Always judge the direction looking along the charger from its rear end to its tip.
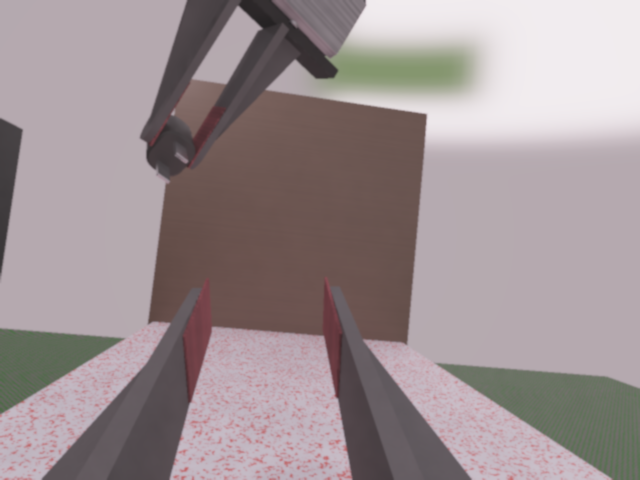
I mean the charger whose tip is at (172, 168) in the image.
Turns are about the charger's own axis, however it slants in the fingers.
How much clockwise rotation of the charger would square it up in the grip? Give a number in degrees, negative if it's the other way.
5.2
